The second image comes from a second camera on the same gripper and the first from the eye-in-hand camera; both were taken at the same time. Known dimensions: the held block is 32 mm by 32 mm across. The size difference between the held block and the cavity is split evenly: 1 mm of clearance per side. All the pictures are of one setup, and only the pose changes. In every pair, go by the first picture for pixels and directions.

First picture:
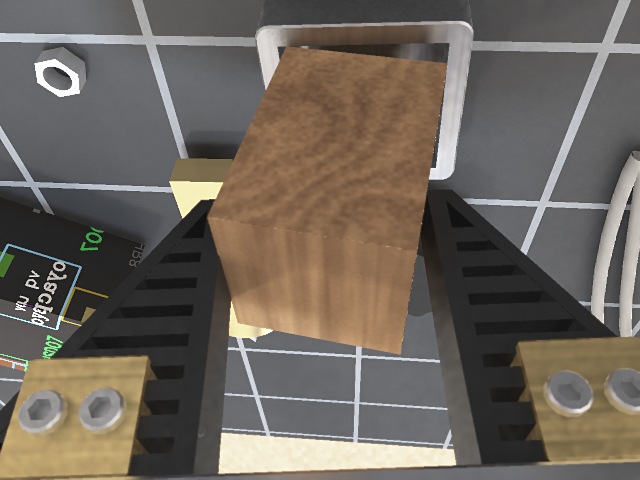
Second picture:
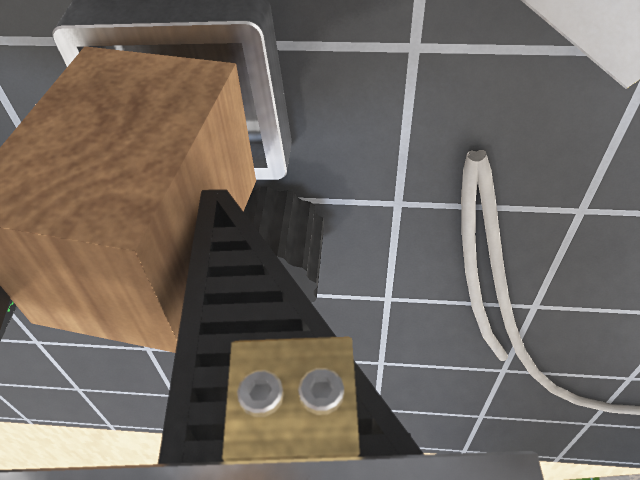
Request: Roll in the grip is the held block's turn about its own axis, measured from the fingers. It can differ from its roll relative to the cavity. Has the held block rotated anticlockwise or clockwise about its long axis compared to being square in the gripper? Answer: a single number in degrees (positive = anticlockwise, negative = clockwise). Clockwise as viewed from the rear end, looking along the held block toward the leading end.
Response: 0

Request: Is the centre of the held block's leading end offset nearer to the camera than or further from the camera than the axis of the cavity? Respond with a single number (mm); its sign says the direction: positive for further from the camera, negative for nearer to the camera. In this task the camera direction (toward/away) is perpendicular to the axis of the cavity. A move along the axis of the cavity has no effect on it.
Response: -0.5
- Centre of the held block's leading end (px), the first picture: (363,118)

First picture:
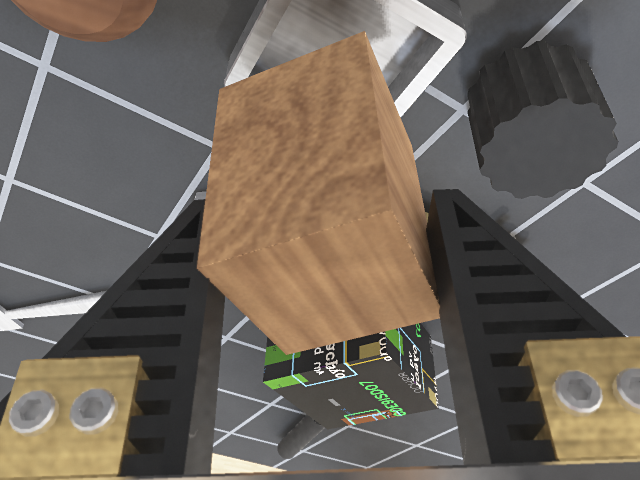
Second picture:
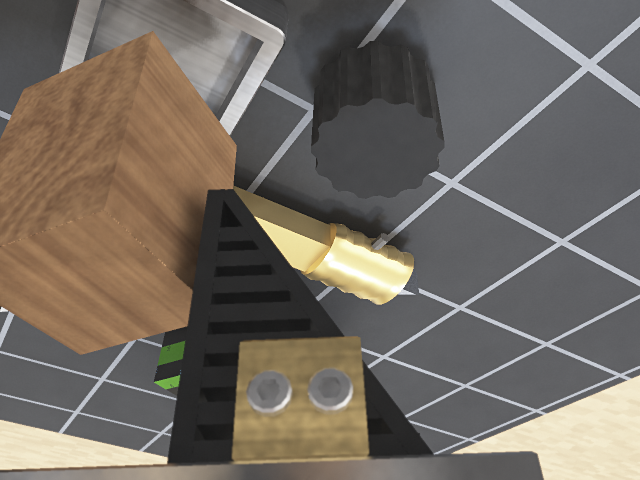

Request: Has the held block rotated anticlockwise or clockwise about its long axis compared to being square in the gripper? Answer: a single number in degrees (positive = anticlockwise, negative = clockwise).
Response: 21

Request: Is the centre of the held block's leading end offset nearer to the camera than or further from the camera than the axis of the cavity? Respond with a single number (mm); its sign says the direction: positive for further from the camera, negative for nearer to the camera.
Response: 3.1

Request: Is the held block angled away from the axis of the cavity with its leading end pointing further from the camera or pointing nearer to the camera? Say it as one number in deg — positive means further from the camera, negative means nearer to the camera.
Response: -1
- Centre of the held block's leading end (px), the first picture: (320,118)

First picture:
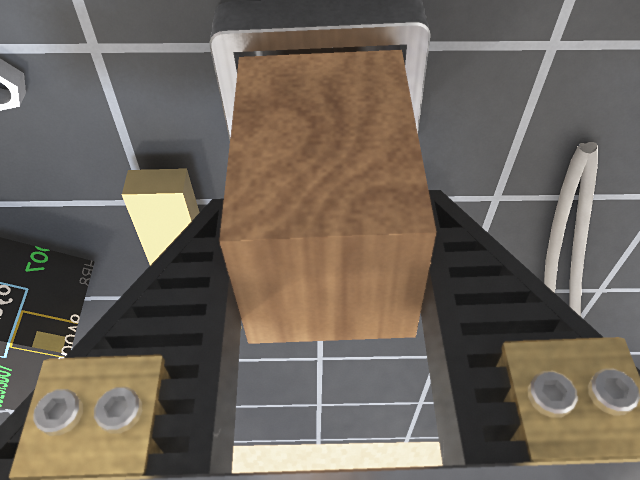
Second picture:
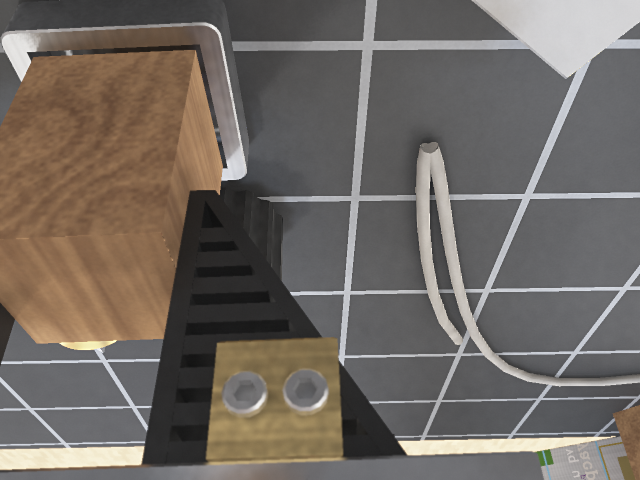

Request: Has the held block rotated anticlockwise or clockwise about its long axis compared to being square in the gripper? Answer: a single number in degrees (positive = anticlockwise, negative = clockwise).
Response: 0

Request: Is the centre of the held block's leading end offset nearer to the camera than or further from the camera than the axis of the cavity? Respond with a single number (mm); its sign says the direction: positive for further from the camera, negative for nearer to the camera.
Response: 0.0

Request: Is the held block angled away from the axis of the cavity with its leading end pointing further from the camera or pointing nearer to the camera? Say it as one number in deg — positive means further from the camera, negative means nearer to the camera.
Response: 0
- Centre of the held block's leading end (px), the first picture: (322,116)

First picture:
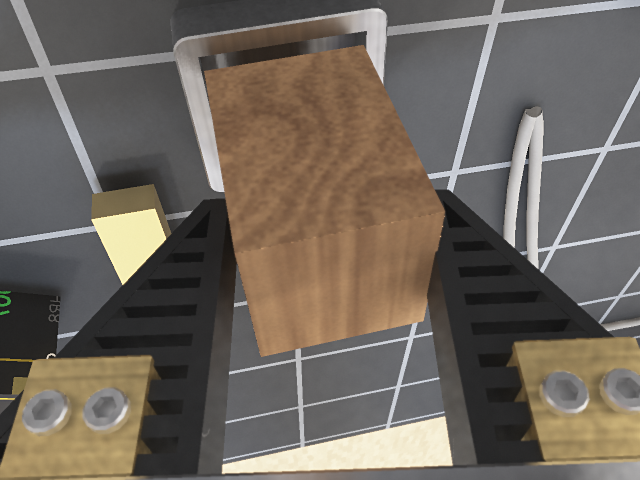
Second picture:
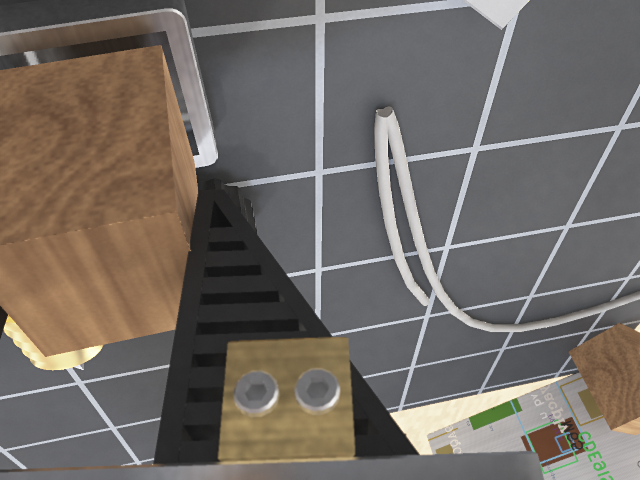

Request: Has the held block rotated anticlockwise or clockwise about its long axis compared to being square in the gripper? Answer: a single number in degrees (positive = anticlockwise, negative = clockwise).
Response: 0

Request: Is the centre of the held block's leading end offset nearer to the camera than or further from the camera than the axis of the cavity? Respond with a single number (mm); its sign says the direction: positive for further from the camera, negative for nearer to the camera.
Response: 0.2

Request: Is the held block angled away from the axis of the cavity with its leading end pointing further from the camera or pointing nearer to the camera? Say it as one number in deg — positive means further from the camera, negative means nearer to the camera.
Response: 0
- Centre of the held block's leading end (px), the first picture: (291,121)

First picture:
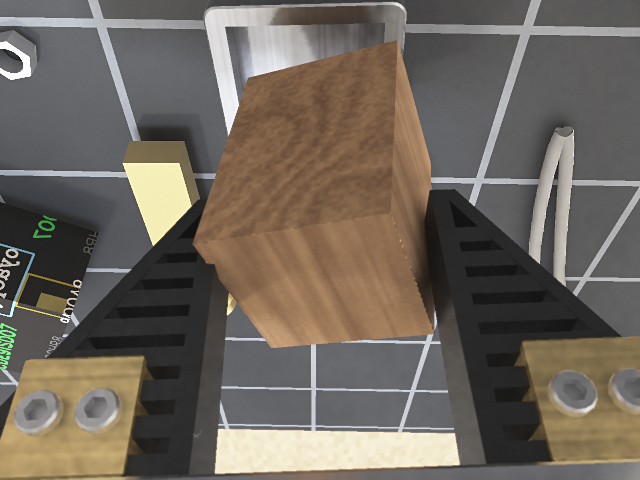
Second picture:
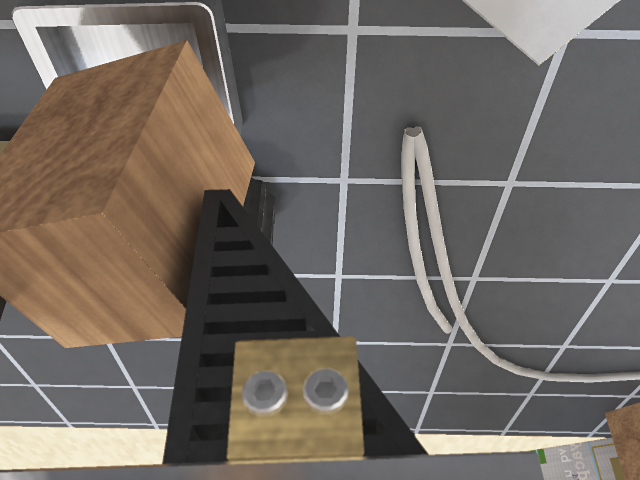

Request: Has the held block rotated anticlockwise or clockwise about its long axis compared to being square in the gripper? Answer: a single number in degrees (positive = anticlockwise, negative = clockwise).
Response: 17

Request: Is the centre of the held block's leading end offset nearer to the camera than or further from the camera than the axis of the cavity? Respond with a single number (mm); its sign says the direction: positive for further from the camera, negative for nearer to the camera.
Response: -1.1

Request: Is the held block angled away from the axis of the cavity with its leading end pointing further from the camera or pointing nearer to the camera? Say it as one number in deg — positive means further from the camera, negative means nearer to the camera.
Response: 2
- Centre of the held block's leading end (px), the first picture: (343,121)
